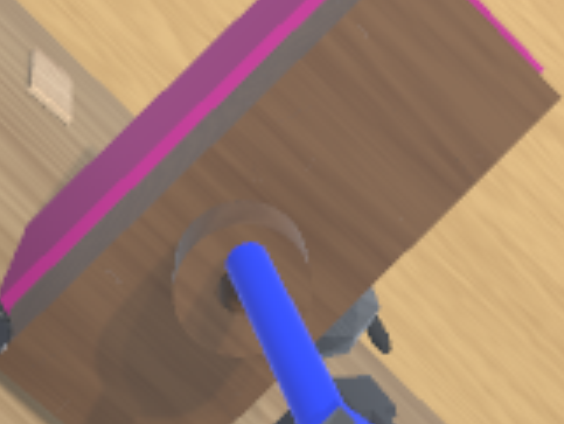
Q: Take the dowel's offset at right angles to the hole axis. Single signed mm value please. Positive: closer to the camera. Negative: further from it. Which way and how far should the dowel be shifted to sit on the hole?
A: -6
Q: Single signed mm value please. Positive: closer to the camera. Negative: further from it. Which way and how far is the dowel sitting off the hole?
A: 6
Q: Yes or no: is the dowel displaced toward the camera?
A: Yes
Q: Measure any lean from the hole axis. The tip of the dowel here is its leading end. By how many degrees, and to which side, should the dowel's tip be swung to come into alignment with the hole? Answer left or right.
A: 12 degrees, right
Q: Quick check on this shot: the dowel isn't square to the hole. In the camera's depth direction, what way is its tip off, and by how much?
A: Toward the camera, 14°
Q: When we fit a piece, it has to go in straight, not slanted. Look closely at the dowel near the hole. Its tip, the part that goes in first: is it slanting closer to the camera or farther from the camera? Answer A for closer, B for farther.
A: A
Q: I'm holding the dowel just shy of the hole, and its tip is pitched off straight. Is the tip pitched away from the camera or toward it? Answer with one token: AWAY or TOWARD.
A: TOWARD
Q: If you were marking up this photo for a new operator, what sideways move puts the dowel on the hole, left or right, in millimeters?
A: Left, 1 mm
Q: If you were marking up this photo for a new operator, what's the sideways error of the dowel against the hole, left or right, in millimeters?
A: Right, 1 mm
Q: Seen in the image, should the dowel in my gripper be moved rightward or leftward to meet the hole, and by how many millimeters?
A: Leftward, 1 mm
